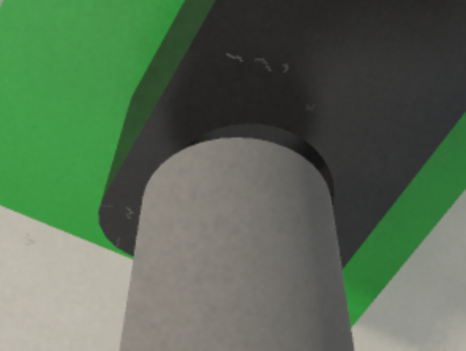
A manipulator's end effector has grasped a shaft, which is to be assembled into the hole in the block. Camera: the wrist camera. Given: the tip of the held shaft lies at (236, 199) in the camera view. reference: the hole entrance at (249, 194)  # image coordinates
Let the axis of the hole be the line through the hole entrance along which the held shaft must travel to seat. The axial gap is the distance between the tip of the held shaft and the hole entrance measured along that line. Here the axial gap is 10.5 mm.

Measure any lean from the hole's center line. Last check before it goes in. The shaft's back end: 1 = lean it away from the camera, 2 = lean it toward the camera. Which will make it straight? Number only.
2

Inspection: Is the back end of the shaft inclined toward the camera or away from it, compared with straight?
The back end is inclined 6° away from the camera.

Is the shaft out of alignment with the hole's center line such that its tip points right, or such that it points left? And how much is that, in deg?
left, 1 deg

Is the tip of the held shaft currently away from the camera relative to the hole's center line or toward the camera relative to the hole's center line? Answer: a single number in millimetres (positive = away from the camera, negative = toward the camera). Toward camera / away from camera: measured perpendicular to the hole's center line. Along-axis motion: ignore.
-8

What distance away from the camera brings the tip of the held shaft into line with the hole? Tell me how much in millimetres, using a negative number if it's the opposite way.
8

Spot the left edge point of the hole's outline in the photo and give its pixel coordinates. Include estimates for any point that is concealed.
(166, 192)

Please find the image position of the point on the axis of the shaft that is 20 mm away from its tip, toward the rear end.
(236, 319)

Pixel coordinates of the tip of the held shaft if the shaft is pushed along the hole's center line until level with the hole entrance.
(238, 156)

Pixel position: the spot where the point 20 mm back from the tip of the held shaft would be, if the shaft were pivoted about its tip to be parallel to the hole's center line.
(234, 308)
